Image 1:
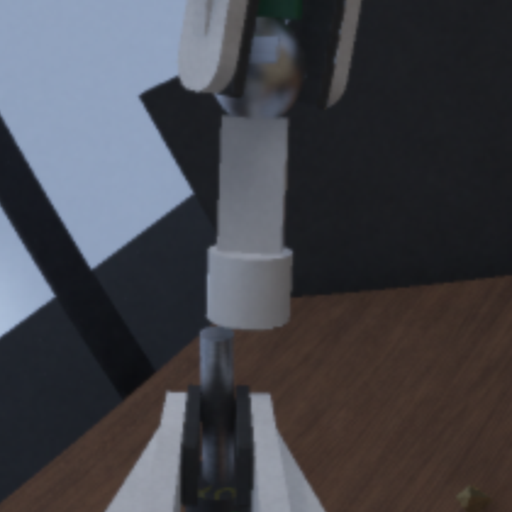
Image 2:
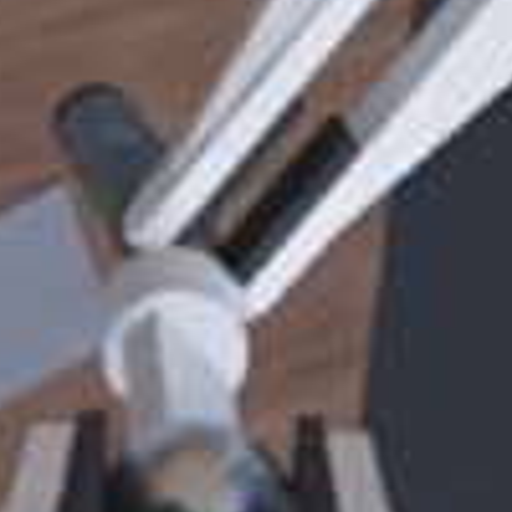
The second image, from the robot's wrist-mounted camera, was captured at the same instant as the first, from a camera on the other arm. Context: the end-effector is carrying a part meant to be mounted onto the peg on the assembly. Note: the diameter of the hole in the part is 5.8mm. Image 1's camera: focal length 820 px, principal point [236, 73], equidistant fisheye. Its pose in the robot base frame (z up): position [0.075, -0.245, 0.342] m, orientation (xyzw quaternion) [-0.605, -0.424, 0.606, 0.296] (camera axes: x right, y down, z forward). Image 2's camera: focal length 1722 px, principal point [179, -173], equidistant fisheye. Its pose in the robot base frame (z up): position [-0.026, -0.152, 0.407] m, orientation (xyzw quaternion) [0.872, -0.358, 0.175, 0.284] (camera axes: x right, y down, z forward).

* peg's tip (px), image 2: [221, 306]
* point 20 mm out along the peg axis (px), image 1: [215, 214]
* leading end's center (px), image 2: [168, 306]
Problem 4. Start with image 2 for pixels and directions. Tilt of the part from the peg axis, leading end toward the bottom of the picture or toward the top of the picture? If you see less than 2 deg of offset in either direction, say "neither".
up
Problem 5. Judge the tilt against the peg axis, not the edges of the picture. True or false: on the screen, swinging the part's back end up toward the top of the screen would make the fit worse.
False
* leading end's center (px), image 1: [248, 318]
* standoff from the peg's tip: 1.2 mm
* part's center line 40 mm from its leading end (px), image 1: [257, 67]
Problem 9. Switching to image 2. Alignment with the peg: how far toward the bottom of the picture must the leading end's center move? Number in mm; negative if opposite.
0.8
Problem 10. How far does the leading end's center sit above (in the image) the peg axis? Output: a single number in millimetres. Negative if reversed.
0.8
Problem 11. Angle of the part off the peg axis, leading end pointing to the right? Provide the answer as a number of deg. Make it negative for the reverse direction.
8
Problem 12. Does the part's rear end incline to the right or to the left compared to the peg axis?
left
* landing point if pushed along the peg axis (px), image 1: [247, 325]
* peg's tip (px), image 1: [217, 333]
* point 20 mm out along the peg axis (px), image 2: [269, 375]
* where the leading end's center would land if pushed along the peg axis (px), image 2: [166, 302]
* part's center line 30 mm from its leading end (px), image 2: [188, 455]
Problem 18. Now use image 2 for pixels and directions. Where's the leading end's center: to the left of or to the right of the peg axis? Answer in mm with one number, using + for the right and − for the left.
-5.6
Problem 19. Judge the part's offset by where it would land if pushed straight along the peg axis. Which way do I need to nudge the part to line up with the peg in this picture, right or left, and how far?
Right, 5.6 mm
